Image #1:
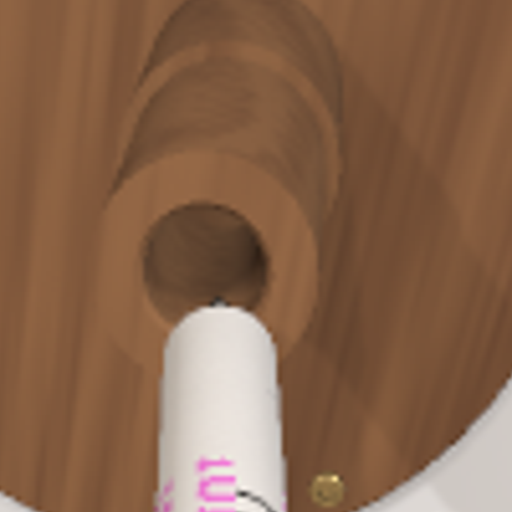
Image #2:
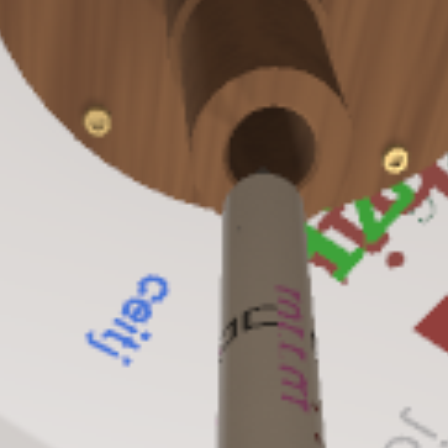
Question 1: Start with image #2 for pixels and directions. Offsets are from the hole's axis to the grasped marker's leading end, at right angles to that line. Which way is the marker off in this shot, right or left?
It's off to the left.
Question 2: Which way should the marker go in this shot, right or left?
It should go right.
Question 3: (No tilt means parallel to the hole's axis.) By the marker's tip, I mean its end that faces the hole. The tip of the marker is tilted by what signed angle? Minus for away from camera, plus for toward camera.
-4°
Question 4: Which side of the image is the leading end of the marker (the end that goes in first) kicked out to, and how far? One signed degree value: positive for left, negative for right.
-4°
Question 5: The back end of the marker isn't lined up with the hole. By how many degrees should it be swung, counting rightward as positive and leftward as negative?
+4°
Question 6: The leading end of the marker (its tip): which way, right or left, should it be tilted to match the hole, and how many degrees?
Left, 4°
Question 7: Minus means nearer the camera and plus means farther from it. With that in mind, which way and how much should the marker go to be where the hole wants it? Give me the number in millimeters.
+1.0 mm
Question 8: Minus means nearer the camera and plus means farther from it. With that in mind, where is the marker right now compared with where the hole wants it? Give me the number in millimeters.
-1.0 mm
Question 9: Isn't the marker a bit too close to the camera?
Yes
